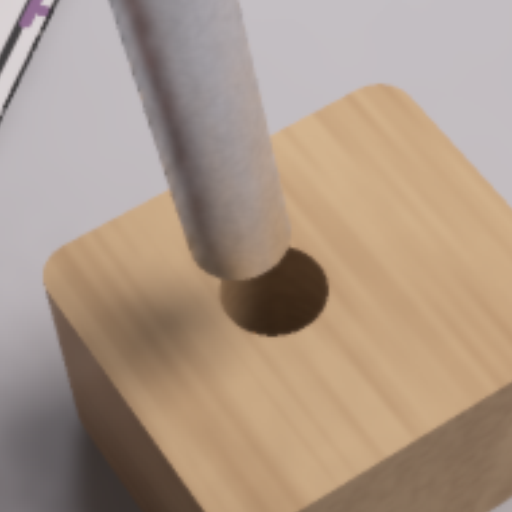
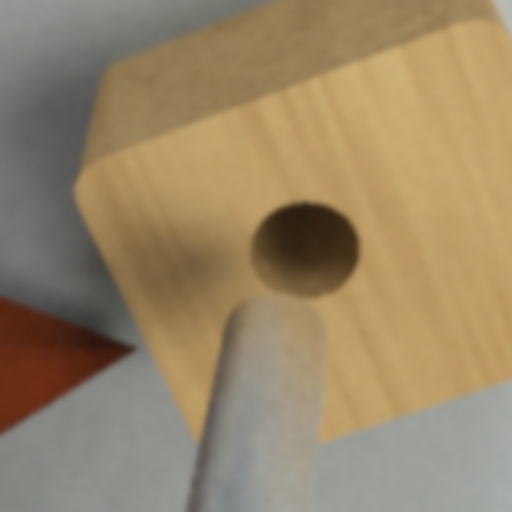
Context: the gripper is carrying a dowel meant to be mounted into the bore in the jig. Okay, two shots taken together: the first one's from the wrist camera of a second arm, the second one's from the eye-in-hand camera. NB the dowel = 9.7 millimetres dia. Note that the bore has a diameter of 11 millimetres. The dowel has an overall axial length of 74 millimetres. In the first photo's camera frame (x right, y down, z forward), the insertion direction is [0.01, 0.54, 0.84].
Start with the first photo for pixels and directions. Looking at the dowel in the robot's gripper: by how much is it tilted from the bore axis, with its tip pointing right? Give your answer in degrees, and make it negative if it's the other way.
6
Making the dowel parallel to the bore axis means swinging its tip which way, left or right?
left
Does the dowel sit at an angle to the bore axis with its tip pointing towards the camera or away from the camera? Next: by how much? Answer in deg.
away, 1 degree
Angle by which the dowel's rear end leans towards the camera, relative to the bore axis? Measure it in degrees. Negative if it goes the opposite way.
1
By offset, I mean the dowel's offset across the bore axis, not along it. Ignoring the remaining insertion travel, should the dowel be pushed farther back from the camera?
Yes.
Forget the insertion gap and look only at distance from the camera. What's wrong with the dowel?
Too close to the camera.
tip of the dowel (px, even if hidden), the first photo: (241, 242)
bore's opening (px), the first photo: (274, 290)
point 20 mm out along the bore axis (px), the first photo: (265, 167)
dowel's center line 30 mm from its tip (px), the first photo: (183, 34)
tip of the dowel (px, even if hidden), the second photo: (276, 332)
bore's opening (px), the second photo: (305, 251)
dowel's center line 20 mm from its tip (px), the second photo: (257, 459)
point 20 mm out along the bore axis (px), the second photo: (314, 356)
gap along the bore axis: 12 mm
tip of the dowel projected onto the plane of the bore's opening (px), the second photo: (273, 270)
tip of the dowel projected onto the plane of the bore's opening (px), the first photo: (247, 313)
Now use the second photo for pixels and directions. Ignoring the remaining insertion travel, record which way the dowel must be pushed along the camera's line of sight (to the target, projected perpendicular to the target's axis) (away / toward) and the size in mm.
Toward, 2 mm
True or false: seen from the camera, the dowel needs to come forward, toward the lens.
True
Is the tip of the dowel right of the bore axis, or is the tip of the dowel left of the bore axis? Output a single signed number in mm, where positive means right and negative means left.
-3
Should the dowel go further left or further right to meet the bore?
right
